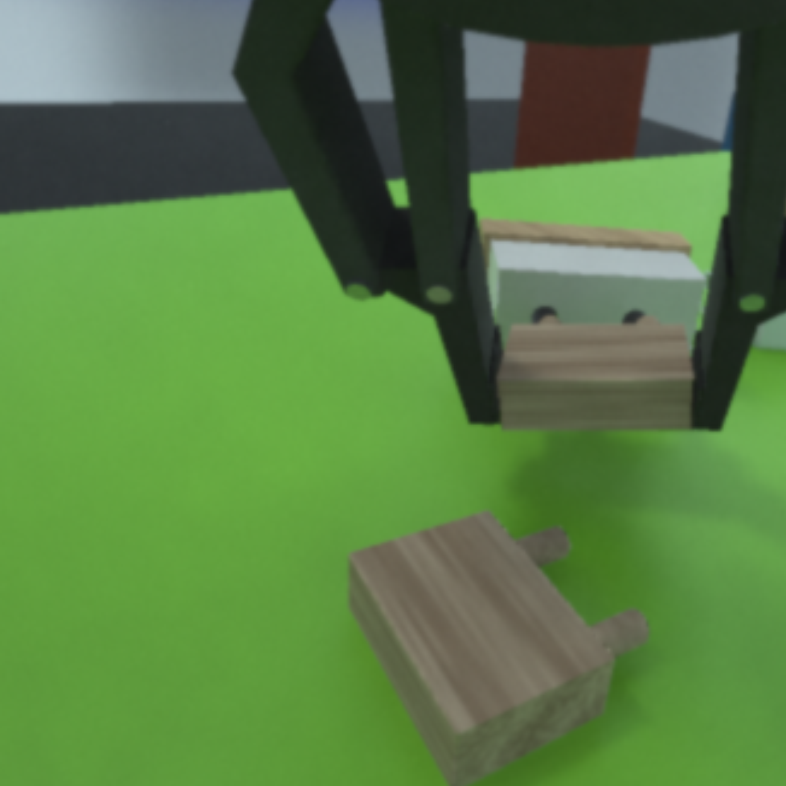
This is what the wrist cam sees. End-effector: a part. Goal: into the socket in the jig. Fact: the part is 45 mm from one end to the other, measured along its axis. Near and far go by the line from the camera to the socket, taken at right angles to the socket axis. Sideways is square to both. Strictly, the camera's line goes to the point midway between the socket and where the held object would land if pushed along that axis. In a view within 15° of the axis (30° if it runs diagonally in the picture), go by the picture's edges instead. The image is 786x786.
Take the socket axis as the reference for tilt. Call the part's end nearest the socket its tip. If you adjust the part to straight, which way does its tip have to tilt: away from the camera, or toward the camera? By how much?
Toward the camera, 6 degrees
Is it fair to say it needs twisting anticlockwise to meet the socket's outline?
No
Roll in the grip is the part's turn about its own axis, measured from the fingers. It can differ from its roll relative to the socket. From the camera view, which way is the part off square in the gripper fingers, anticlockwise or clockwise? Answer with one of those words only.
anticlockwise
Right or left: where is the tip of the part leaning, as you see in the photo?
right
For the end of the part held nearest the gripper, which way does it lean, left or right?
left
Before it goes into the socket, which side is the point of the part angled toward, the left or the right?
It's angled toward the right.
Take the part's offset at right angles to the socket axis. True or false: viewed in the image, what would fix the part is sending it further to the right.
False
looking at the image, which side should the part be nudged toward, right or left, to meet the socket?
left
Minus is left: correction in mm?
-1.6 mm
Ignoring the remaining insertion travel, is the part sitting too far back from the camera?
No.
